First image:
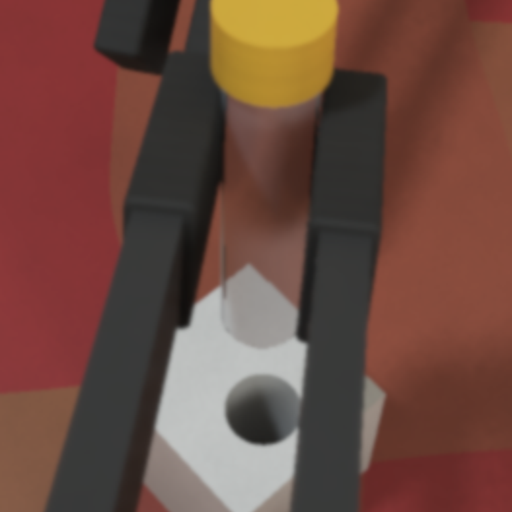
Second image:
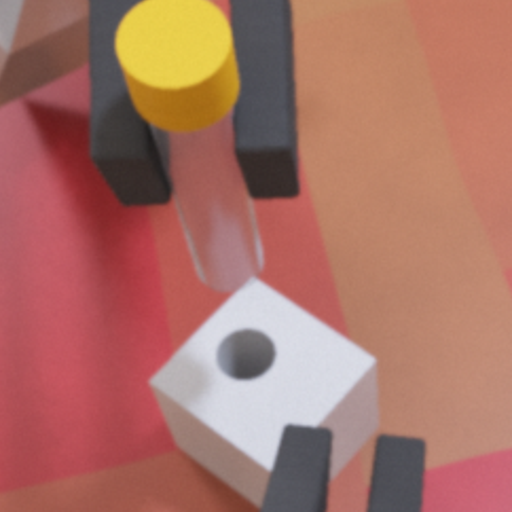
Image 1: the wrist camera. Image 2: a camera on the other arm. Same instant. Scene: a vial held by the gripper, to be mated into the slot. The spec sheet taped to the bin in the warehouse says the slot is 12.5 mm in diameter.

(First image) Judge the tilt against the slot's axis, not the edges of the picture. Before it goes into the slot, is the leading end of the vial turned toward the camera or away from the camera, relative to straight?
toward

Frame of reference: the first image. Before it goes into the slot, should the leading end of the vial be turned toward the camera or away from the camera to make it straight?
away

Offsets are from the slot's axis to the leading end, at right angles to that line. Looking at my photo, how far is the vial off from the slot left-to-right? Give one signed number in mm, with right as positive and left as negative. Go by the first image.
-1.2 mm
